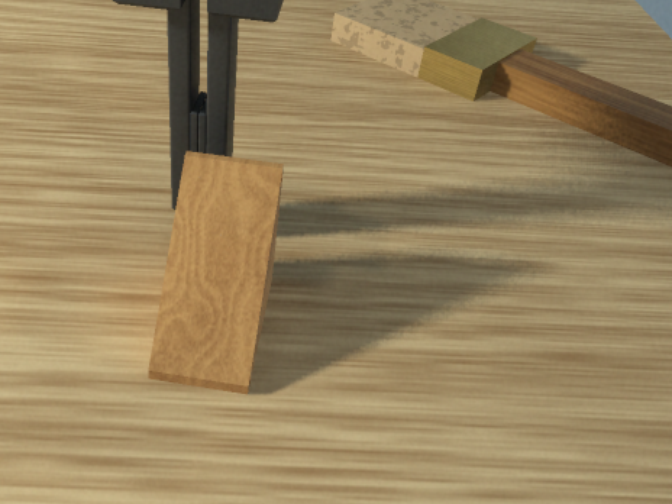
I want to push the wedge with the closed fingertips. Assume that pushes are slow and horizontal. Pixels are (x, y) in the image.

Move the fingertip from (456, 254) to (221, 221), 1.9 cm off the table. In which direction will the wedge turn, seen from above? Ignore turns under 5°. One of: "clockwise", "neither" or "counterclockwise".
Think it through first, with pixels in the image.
In the image, it goes mostly left.
The center of mass is at (220, 272). Projected to the push's height, it's at (221, 253).
The push's line passes above the center of mass.
Pushing left, above the center of mass, turns it counterclockwise.
Answer: counterclockwise
